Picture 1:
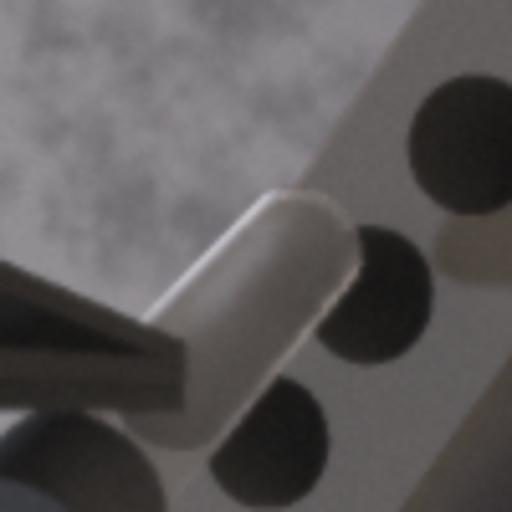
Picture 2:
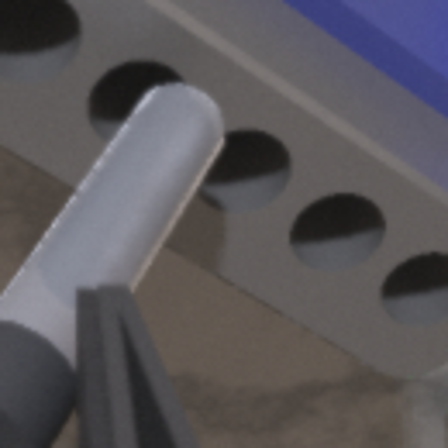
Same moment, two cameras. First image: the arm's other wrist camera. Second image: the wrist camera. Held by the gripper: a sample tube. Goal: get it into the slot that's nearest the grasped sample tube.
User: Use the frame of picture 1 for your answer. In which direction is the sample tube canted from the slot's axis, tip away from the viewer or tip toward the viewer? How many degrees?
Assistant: 7 deg away

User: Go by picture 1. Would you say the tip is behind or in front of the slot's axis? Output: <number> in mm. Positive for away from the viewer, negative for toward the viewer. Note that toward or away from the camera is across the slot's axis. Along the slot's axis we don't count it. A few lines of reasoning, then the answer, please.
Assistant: Picture 1: tip at [306, 240], slot at [368, 295]
Picture 2: tip at [183, 120], slot at [139, 106]
Let g be the gap along the axis, d the offset away from picture 1's camera, and s the offset downward in picture 1
s ≈ -3.6 mm
In picture 1 it looks 5.4 mm out along the axis: 0.39 g + 0.92 d + 0.02 s = 5.4
In picture 2 it looks 2.4 mm out along the axis: 0.51 g - 0.81 d - 0.29 s = 2.4
Solving: g = 7.2 mm, d = 2.9 mm
=> 2.9
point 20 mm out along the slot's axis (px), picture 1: [260, 281]
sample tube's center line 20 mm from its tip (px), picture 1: [210, 346]
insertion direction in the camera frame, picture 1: [0.28, 0.00, 0.96]
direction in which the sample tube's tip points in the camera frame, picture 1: [0.21, -0.45, 0.87]
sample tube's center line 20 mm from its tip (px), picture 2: [112, 228]
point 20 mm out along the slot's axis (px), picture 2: [157, 208]
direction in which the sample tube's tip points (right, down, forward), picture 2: [0.40, -0.59, 0.70]
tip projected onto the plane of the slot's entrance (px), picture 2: [175, 87]
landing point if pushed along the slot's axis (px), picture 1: [343, 247]

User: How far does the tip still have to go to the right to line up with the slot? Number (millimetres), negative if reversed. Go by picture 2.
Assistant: -4.4

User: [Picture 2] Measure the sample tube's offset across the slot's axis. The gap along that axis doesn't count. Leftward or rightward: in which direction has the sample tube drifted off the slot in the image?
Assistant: Rightward

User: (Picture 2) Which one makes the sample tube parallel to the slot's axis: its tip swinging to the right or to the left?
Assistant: left

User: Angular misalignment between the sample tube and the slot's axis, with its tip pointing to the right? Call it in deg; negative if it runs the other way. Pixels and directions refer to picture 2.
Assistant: 26
